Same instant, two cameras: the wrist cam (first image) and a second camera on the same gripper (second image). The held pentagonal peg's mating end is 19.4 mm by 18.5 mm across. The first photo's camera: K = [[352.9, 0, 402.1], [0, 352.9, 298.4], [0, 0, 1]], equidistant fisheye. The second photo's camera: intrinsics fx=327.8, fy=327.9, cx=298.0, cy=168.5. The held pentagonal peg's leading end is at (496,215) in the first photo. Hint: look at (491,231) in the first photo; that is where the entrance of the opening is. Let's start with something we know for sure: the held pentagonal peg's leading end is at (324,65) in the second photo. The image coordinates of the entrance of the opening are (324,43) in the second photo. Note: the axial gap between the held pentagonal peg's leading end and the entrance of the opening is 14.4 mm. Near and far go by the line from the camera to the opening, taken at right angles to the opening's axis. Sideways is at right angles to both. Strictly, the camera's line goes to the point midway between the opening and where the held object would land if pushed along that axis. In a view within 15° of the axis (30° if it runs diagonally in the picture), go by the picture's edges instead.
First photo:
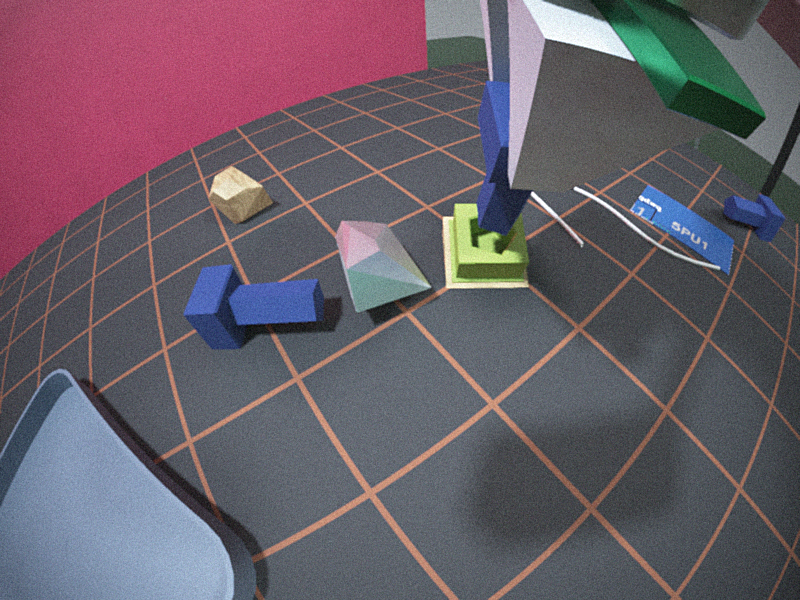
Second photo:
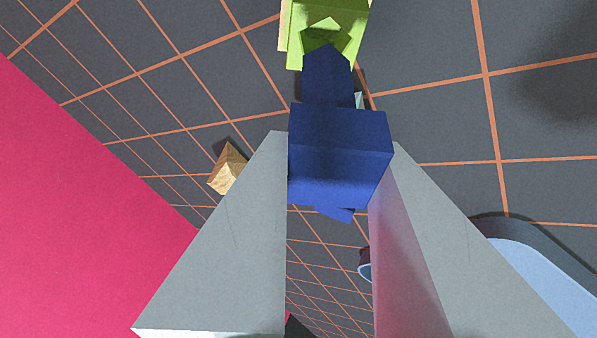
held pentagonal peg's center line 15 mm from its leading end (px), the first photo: (505,196)
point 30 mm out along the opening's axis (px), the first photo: (503,195)
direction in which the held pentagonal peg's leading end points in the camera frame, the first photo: [0.00, 0.30, 0.95]
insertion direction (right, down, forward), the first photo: [0.06, 0.30, 0.95]
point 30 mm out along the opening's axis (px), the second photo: (326,90)
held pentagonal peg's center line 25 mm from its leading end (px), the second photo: (327,105)
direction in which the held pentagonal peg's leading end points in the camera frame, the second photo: [0.01, -0.78, 0.62]
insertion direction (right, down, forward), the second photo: [0.02, -0.82, 0.57]
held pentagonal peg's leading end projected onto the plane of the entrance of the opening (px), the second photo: (323,43)
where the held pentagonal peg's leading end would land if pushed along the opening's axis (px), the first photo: (491,231)

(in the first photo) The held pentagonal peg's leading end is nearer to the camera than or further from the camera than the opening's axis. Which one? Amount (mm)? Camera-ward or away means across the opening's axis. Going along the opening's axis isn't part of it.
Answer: 0 mm

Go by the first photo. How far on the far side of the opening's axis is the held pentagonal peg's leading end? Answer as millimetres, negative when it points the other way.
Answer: 0

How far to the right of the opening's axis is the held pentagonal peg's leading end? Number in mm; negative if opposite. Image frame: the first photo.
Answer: 0

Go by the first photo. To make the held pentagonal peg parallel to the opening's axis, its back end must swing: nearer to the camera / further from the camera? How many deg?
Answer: 1.4° nearer

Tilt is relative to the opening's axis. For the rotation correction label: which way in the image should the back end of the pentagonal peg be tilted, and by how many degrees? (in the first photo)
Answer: Left, 3.4°

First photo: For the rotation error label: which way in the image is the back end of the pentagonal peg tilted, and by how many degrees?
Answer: Right, 3.4°

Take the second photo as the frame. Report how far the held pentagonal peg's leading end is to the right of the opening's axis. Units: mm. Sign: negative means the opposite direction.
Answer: 0

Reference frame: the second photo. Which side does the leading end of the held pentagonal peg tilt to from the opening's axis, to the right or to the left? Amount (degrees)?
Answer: 0.8° left

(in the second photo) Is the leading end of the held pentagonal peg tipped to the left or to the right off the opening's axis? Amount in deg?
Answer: 0.8° left
